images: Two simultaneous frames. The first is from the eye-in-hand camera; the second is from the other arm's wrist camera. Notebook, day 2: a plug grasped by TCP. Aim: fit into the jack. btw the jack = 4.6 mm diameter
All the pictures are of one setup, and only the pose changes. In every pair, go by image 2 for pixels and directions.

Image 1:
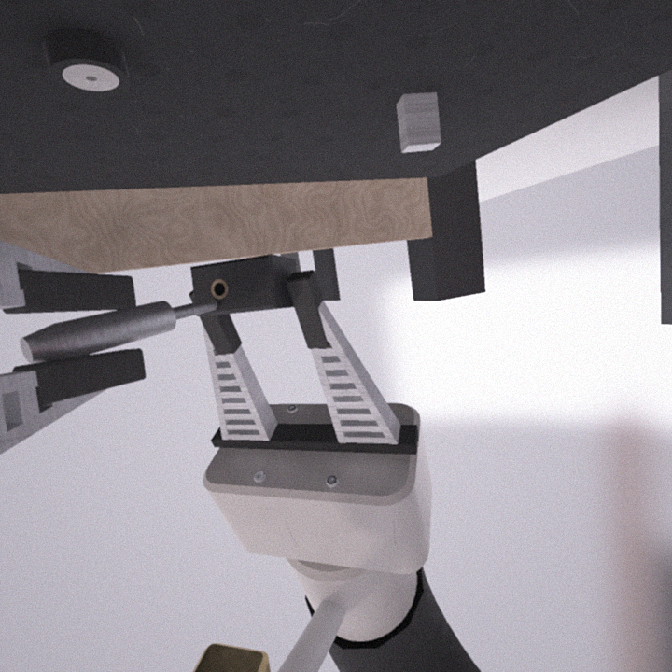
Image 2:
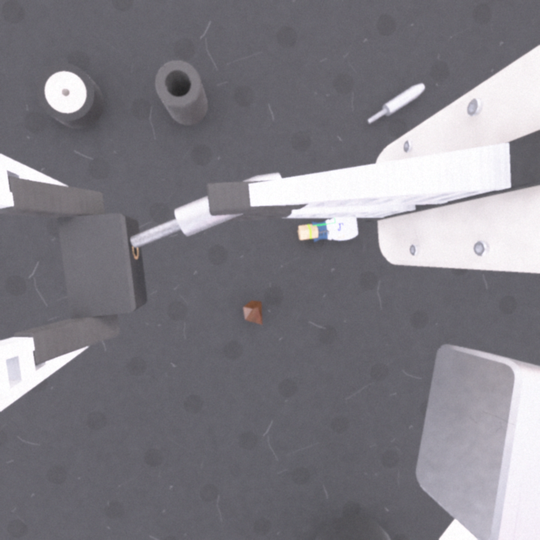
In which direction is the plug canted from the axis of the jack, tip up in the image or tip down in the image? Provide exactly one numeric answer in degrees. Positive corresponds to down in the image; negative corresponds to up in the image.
17

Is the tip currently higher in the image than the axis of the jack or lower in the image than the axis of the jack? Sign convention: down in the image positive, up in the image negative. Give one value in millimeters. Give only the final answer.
-2.4
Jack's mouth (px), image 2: (135, 249)
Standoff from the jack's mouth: 0.6 mm

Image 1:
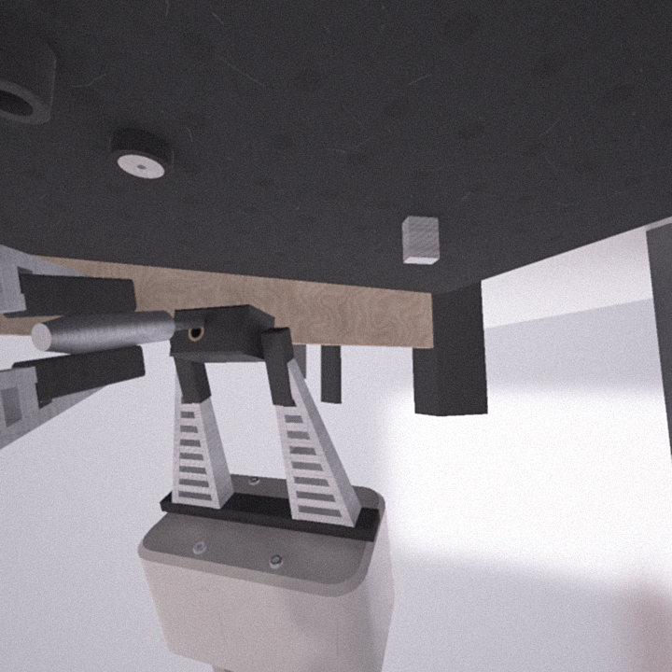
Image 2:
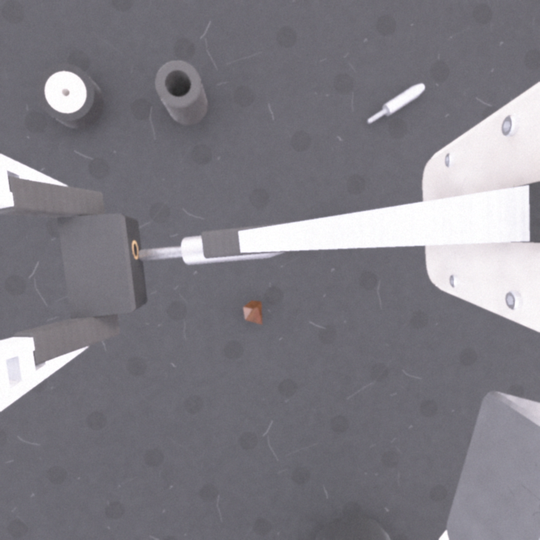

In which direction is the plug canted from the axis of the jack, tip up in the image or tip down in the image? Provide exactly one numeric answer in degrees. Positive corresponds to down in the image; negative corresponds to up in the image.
1

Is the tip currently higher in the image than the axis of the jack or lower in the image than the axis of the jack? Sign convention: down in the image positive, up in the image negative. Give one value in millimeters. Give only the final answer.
2.2
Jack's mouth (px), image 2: (135, 249)
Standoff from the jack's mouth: 0.6 mm

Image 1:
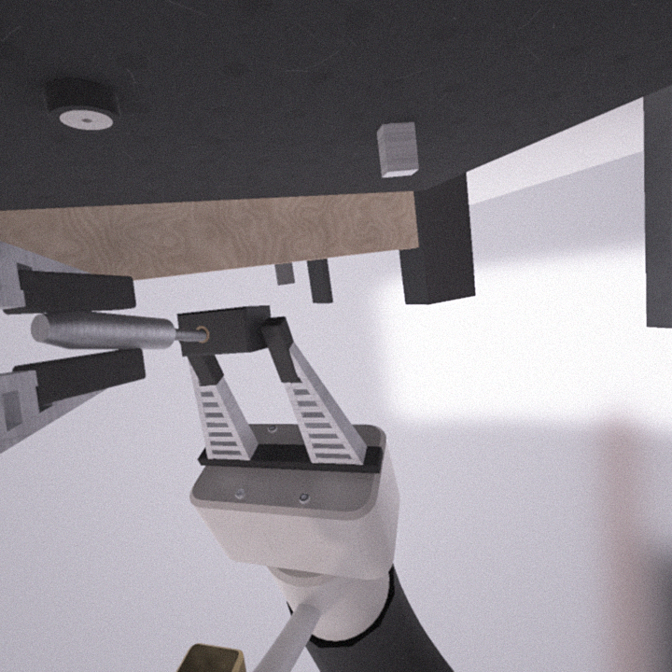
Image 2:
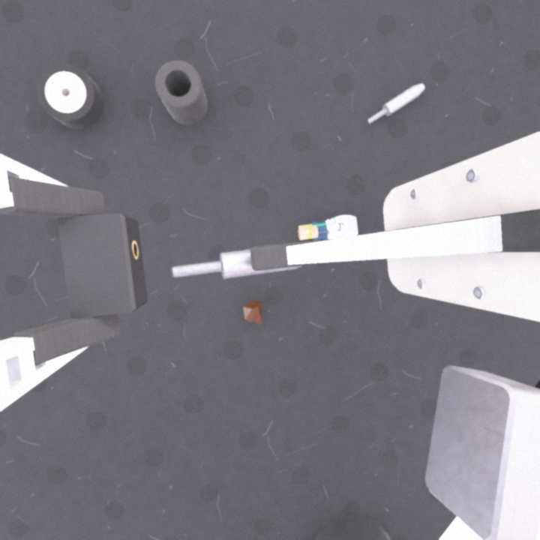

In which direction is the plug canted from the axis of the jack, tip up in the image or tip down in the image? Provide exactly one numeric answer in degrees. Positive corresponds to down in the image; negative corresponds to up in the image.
1

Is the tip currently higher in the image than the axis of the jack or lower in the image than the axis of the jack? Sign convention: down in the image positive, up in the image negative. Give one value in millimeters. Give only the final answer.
9.0
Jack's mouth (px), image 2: (135, 249)
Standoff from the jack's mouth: 11.3 mm

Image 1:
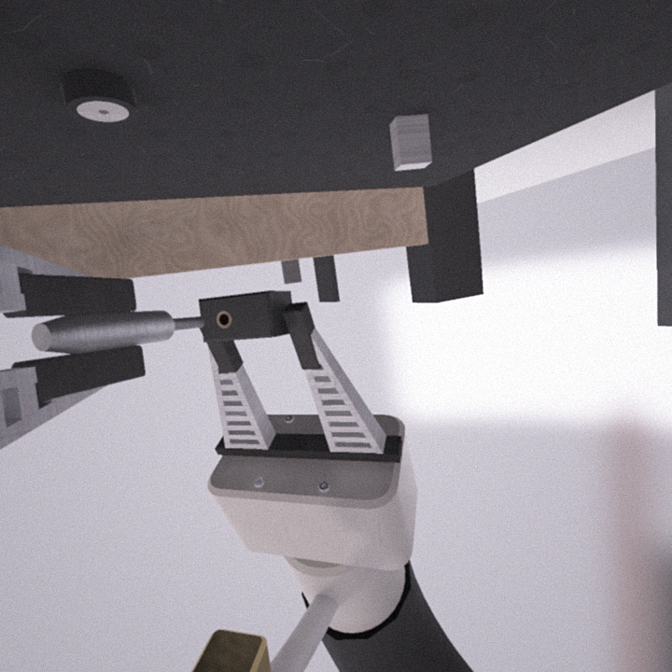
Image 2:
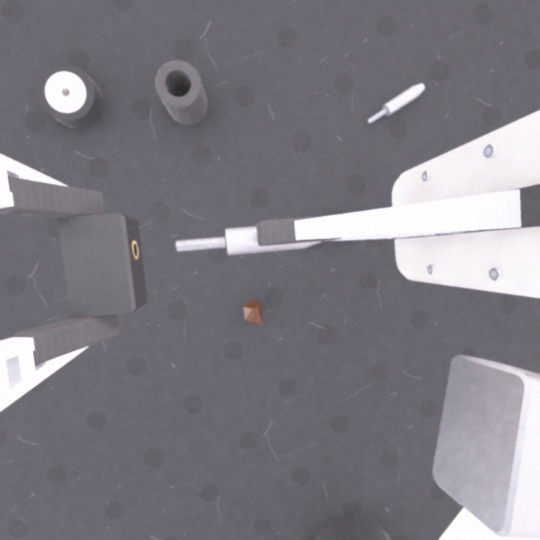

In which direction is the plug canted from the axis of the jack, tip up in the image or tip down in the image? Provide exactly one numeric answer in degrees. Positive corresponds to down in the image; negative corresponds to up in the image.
0

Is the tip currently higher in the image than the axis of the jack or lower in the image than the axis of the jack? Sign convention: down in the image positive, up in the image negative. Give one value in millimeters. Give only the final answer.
0.0
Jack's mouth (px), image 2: (135, 249)
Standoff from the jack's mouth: 13.6 mm

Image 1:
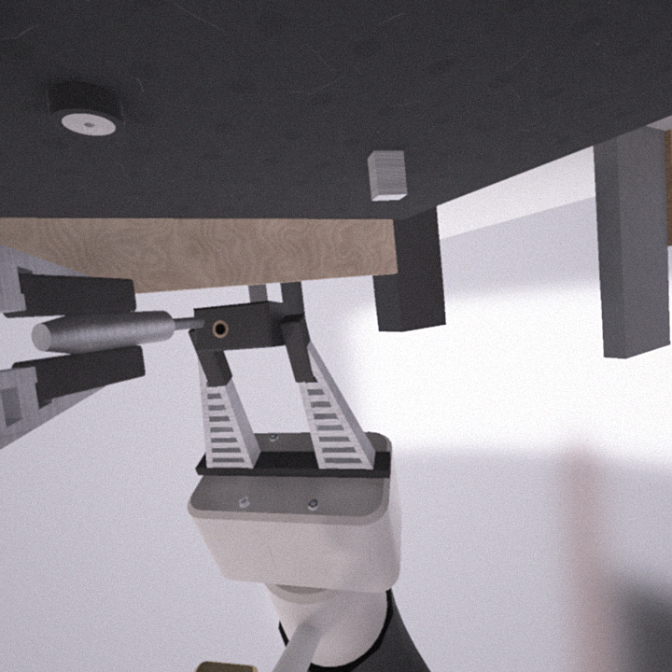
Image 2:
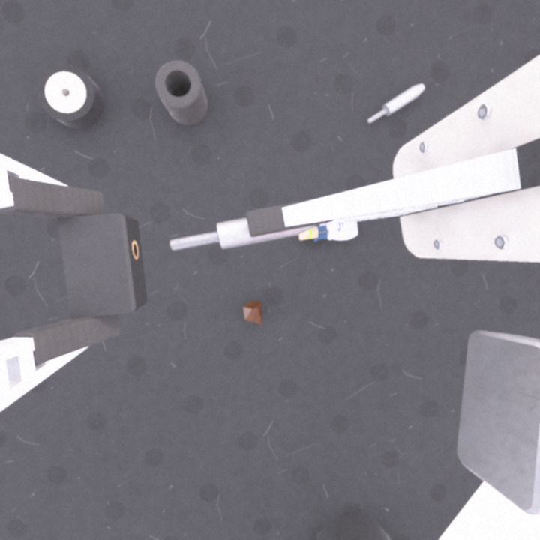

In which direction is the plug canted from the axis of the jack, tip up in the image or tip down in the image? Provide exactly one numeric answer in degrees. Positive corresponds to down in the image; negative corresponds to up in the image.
6

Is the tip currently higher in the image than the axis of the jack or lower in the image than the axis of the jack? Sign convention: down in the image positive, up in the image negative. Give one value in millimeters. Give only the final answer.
-0.5
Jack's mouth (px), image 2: (135, 249)
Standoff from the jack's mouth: 11.5 mm

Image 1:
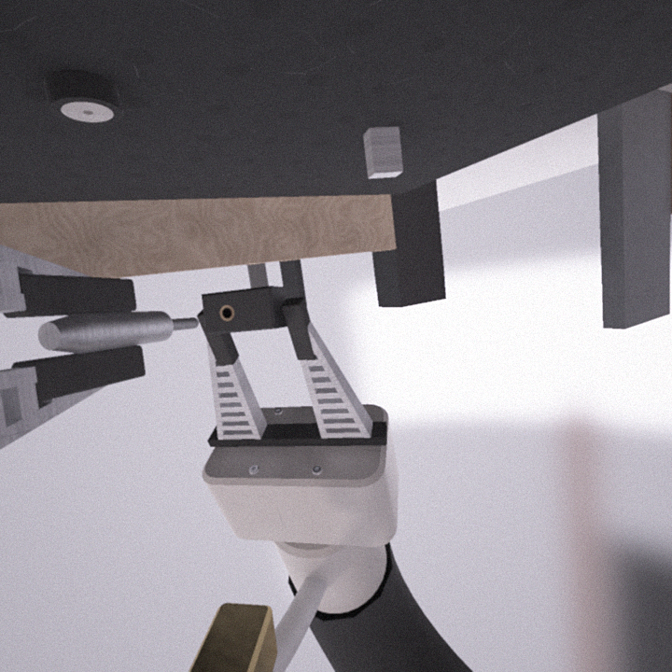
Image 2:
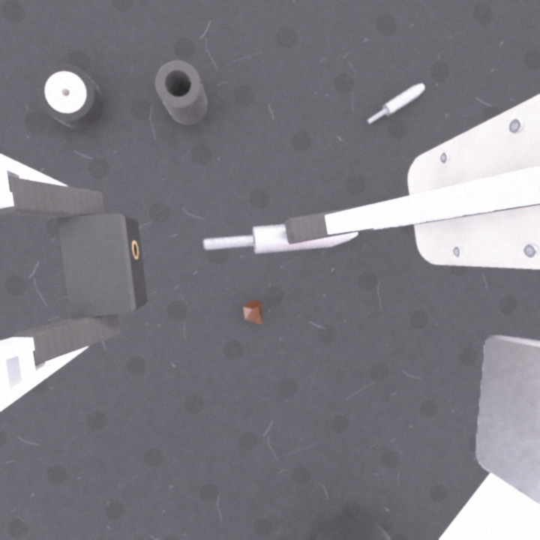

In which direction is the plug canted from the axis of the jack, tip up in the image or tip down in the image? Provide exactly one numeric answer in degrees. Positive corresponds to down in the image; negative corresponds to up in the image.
0

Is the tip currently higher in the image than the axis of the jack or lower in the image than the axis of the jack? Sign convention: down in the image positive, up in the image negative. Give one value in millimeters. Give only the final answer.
0.2
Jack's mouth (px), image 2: (135, 249)
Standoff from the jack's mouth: 23.5 mm
